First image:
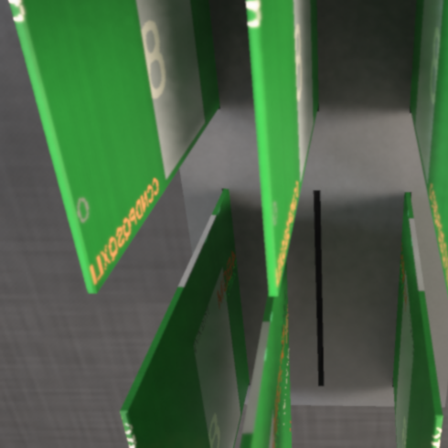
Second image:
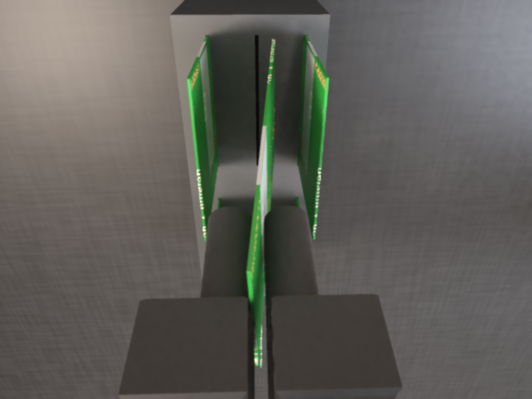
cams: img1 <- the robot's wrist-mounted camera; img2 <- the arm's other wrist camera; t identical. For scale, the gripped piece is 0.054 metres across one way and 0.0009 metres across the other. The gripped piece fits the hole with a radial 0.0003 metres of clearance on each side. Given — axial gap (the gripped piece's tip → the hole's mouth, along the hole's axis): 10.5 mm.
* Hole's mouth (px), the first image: (319,298)
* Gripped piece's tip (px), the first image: (286,346)
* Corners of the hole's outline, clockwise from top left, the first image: (313,194), (320,194), (324,383), (318,383)
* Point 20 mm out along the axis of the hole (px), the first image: (311,369)
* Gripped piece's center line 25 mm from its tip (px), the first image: (280,423)
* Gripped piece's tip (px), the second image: (273,106)
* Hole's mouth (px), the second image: (257,106)
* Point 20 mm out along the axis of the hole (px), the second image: (258,126)
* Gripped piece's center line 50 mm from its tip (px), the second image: (264,210)
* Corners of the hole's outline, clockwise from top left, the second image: (254,37), (258,37), (259,164), (256,164)
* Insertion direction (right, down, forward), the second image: [-0.03, -0.56, 0.83]
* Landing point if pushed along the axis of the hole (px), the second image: (272,97)
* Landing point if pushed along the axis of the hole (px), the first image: (292,311)

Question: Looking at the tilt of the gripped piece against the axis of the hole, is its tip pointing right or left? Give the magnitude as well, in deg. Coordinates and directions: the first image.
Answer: Left, 3°

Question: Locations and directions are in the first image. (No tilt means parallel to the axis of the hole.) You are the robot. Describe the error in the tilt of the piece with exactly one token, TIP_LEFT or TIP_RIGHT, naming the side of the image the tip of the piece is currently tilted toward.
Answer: TIP_LEFT

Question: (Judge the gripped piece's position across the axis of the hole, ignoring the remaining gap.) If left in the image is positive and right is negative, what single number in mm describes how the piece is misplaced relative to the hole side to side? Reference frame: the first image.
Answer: +5.4 mm

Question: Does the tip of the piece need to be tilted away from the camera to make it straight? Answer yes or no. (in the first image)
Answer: no

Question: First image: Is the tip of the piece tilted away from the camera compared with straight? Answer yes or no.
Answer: yes

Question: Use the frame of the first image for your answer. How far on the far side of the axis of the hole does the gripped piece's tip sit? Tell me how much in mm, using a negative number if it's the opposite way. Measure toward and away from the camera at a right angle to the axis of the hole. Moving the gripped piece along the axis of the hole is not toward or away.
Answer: 4.6

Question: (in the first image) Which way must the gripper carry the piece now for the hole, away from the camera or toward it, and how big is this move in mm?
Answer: Toward the camera, 4.6 mm.

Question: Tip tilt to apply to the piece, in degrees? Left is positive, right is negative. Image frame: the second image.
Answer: +6°

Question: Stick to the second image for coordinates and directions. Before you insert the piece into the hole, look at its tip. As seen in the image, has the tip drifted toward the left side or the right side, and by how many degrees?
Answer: The right side, 6 degrees
